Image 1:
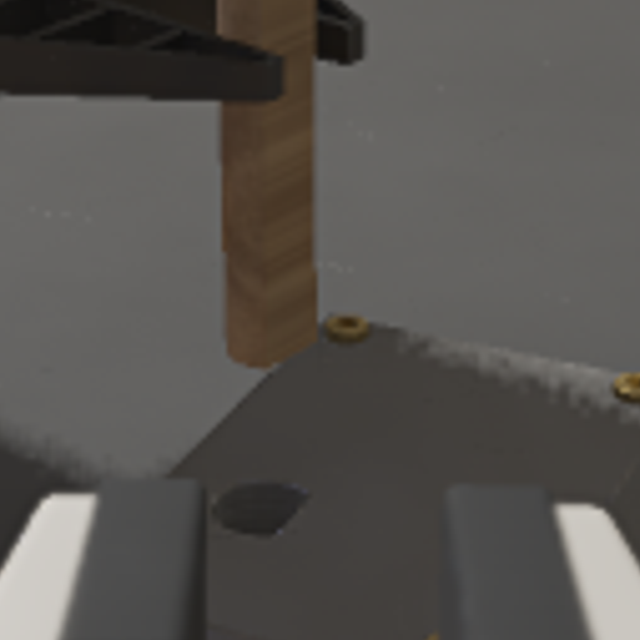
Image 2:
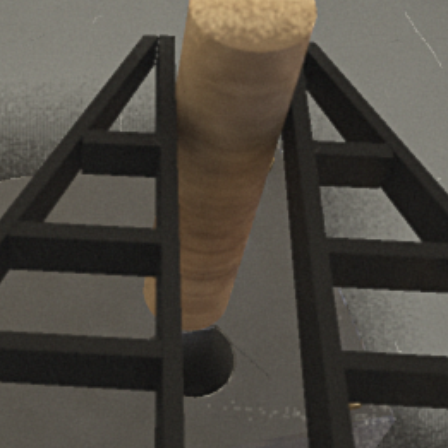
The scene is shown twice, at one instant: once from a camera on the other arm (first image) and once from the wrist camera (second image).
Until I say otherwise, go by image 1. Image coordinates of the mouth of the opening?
[263, 507]
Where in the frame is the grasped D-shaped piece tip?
[272, 347]
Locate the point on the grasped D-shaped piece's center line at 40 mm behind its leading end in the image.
[266, 33]
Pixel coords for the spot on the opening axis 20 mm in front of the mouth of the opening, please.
[262, 363]
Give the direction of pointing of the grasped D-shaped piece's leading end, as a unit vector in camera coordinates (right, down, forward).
[0.03, 0.89, 0.46]
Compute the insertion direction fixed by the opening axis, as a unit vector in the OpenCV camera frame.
[0.02, 0.90, 0.44]
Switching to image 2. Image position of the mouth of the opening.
[191, 356]
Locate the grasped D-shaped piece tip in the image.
[185, 292]
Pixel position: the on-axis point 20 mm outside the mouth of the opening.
[205, 291]
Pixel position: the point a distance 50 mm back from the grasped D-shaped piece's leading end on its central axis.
[248, 23]
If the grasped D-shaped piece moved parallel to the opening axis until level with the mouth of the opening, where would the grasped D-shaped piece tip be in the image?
[172, 359]
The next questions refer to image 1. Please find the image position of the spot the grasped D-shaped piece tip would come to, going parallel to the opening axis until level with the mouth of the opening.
[273, 496]
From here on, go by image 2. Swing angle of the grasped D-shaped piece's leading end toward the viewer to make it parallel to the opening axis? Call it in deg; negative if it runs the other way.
-0.5
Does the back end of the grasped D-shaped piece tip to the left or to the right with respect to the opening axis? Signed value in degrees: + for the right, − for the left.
+1.0
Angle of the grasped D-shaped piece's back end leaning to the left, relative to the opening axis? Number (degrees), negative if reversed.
-1.0
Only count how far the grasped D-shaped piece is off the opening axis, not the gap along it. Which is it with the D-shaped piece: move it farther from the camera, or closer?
Move it farther from the camera, 1.3 mm.
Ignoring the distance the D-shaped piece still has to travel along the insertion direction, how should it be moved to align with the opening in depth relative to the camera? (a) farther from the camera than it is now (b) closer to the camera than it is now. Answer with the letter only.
a
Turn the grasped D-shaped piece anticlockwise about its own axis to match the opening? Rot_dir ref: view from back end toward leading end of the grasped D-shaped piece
Yes
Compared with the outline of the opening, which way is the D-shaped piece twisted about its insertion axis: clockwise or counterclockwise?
It's twisted clockwise.
